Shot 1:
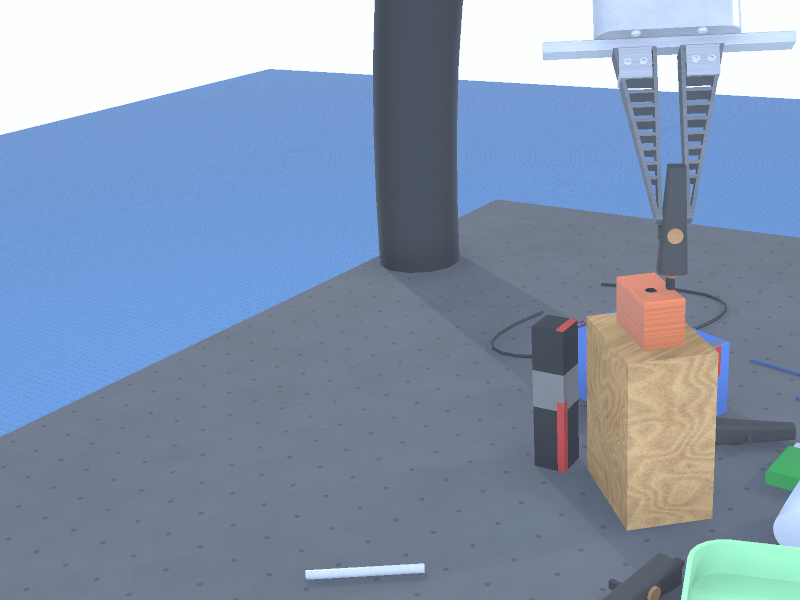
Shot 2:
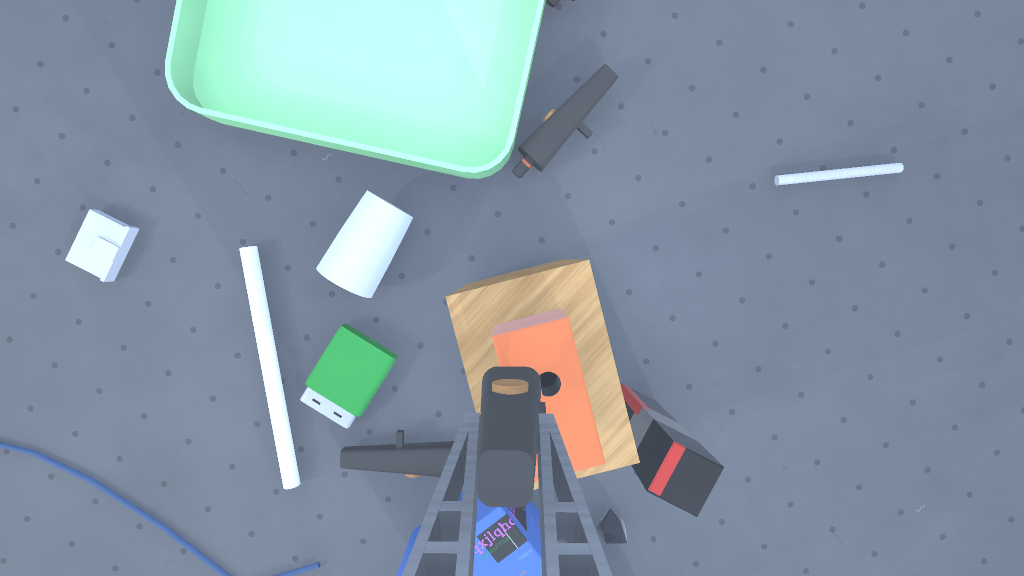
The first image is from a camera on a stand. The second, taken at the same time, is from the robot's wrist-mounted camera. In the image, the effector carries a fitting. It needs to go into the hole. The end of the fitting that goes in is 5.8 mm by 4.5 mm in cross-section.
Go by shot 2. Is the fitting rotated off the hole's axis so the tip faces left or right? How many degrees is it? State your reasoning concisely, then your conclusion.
Tip at [511, 387]
50 mm back along its center line: [507, 445]
If it were straight, that would be at [513, 449]
The difference has a component of 5.4 px left
At about 5.28 px/mm, that's 5.4 / 5.28 = 1.0 mm
Its back end leans asin(1.0 / 50) = 1° that way, so its tip points right
Answer: Right, 1 deg
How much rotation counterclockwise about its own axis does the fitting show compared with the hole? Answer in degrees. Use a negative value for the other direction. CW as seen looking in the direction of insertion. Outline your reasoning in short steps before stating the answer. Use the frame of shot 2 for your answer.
Across its tip, its midline runs from [505, 387] to [518, 388]
Matched to the hole, that would run from [505, 389] to [518, 386]
So it's rolled about 15° clockwise
Answer: -15
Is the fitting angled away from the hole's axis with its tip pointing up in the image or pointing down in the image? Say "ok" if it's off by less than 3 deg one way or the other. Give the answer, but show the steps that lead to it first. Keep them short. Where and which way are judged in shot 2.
Tip at [511, 387]
50 mm back along its center line: [507, 445]
If it were straight, that would be at [513, 449]
The difference has a component of 3.5 px up in the image
At about 5.2 px/mm, that's 3.5 / 5.2 = 0.7 mm
Its back end leans asin(0.7 / 50) = 1° that way, so its tip points down in the image
Answer: ok
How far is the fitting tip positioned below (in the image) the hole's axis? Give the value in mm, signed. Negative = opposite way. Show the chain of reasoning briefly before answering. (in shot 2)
Tip at [511, 387], hole at [548, 384]
Gap along the axis ≈ 0.2 mm
Pushed straight in, it lands at [511, 387]
Its miss has a component of 3.6 px down in the image
Scale that way ≈ 3.54 px/mm
Offset = 3.6 / 3.54 = 1.0 mm
Answer: +1.0
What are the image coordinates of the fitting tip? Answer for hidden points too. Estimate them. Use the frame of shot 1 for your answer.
[671, 288]
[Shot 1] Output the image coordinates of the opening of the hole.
[651, 290]
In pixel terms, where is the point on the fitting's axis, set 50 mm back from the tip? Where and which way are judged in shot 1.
[675, 197]
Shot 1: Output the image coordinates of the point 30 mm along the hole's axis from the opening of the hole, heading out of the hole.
[652, 235]
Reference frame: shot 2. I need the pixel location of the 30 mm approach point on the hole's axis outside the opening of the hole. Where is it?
[557, 413]
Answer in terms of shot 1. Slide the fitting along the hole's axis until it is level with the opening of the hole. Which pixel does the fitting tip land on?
[671, 288]
